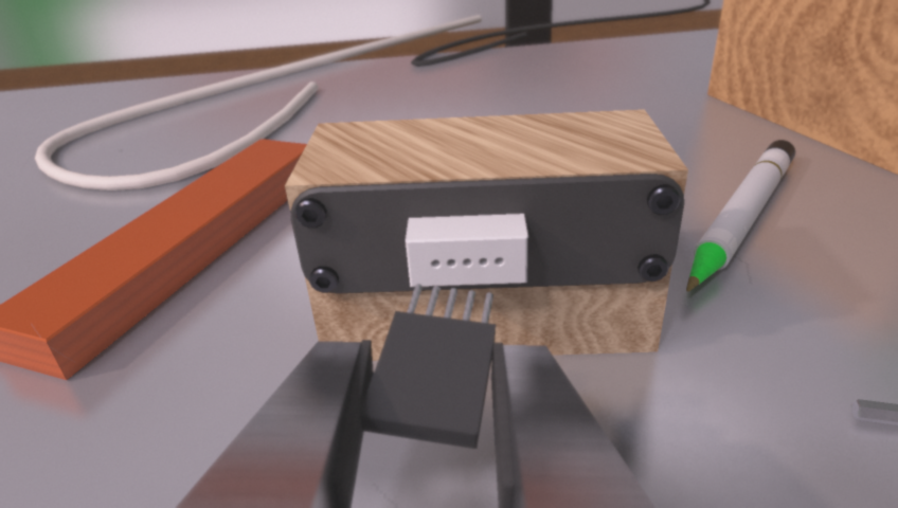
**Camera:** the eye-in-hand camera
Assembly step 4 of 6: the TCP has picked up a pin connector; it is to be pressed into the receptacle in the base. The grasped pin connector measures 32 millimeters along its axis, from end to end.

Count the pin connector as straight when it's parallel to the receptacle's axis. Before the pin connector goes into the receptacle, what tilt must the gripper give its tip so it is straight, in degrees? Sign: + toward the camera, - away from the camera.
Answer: -8°

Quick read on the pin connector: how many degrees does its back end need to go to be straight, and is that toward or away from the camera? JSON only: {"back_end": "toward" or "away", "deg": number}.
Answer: {"back_end": "toward", "deg": 8}

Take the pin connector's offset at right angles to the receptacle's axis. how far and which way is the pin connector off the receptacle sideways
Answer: 2.7 mm left

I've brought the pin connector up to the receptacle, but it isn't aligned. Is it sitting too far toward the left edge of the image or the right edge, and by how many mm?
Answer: The left edge, 2.7 mm

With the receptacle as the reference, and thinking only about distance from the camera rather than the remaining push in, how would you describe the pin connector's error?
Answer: Closer to the camera than the target

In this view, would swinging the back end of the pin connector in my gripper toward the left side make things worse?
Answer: Yes

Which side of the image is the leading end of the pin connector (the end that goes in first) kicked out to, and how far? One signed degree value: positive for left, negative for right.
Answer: -10°

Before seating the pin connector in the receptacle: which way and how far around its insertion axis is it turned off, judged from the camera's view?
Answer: clockwise 4°

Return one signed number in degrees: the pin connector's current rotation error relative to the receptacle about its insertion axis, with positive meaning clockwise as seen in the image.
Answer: 4
